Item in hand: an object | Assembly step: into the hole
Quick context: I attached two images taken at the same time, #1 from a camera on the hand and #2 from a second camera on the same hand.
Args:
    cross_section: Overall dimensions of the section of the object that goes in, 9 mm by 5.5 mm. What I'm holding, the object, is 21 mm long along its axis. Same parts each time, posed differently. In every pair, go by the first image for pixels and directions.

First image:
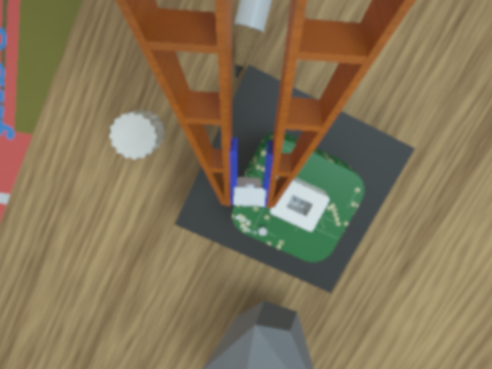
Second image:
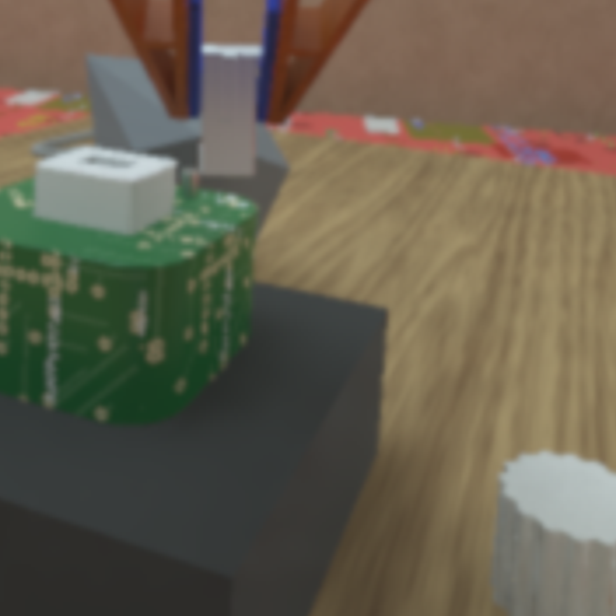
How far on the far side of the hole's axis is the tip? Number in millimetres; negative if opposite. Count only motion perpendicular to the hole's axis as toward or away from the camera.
-12
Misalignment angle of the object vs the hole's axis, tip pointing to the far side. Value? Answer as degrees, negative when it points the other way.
4
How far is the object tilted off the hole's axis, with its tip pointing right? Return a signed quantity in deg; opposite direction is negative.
-3
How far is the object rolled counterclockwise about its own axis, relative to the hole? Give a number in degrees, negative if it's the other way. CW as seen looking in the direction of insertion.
22
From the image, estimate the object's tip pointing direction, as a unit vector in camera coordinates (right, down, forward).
[-0.05, -0.15, 0.99]

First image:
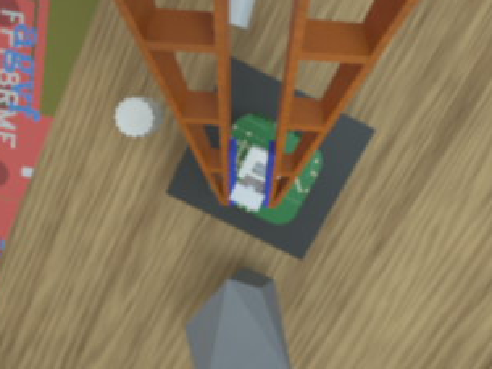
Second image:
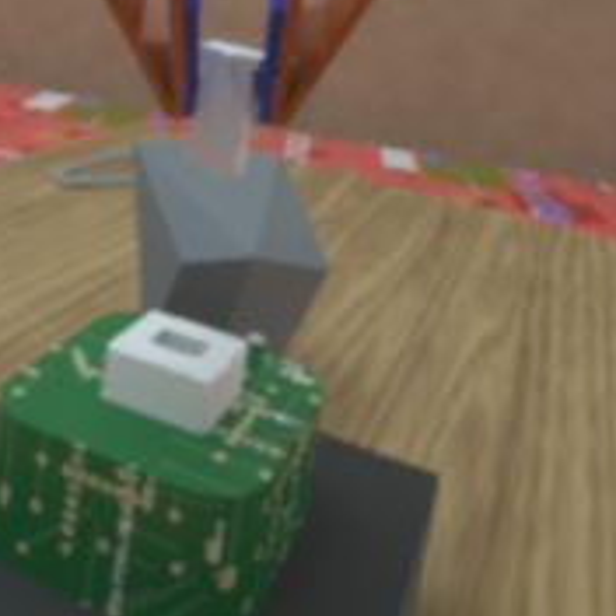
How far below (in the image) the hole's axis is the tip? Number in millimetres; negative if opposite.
-1
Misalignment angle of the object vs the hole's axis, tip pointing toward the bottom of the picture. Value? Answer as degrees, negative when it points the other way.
1
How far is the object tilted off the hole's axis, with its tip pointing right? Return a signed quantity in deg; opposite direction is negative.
2
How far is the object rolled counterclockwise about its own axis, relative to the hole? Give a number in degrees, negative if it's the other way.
2
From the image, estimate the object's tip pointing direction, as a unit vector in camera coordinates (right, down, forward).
[0.09, -0.16, 0.98]

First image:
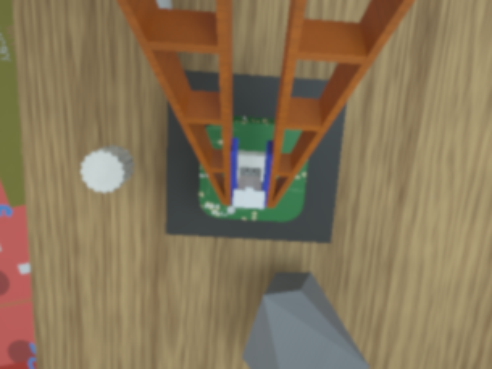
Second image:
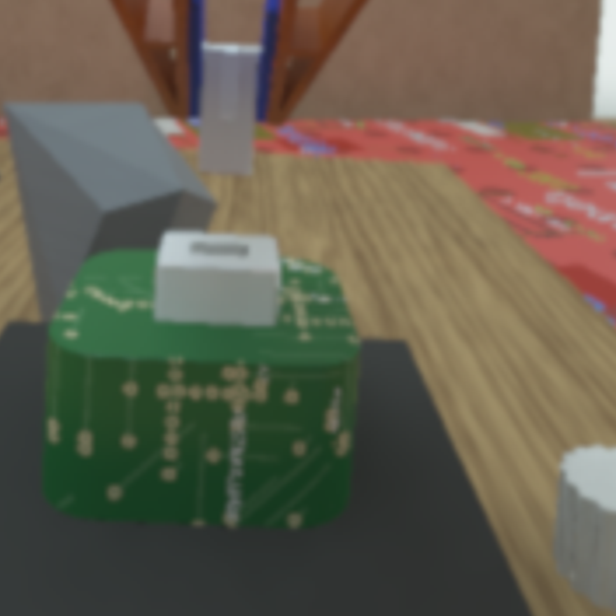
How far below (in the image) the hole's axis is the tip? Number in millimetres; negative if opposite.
0
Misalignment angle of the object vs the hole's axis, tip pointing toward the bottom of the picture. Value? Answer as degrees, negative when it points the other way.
0
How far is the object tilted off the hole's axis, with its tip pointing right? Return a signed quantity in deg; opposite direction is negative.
0
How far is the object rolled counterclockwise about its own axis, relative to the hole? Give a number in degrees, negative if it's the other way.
0
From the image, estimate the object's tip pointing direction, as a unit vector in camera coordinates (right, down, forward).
[-0.02, -0.22, 0.97]
